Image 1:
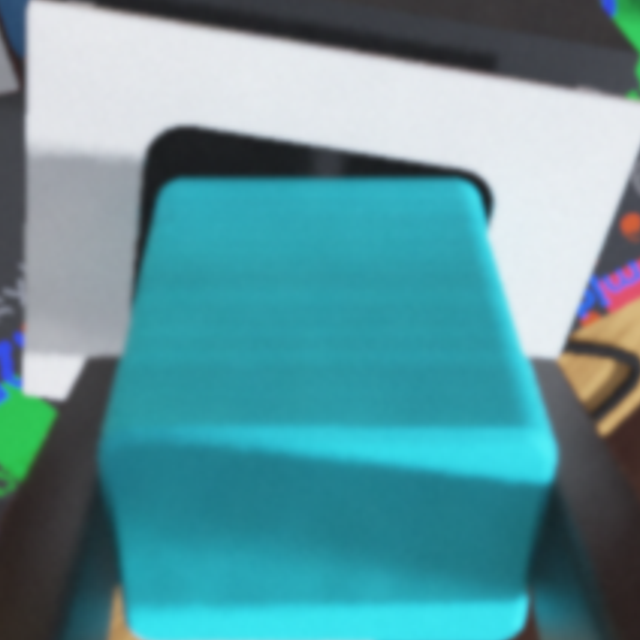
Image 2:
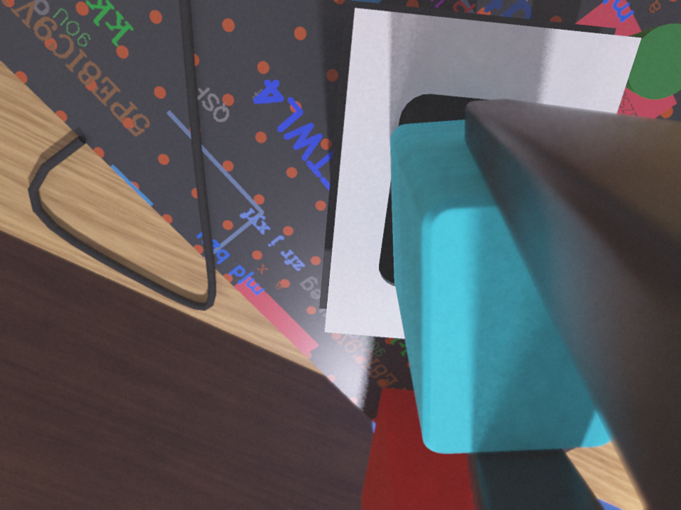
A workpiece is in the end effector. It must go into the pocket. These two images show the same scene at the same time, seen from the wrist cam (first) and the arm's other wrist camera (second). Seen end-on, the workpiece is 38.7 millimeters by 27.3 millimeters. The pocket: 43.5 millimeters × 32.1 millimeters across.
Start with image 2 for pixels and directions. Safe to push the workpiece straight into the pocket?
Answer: Not yet. Turn the workpiece 9.6° clockwise, as seen from its rear end. Then push it straight in.
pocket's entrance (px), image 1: [306, 262]
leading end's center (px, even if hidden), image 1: [317, 274]
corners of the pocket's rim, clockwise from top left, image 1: [145, 115], [507, 174], [441, 386], [126, 342]
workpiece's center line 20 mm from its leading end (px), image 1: [319, 365]
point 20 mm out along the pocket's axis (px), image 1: [307, 351]
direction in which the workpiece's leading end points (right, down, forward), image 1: [0.00, -0.60, 0.80]
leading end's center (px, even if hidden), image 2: [454, 210]
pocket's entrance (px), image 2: [461, 203]
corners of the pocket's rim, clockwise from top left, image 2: [403, 91], [563, 106], [510, 296], [375, 285]
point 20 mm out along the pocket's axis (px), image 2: [486, 240]
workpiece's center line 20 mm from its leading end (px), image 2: [477, 248]
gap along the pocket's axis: 0.3 mm
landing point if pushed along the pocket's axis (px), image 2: [454, 210]
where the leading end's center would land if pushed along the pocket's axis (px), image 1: [317, 273]
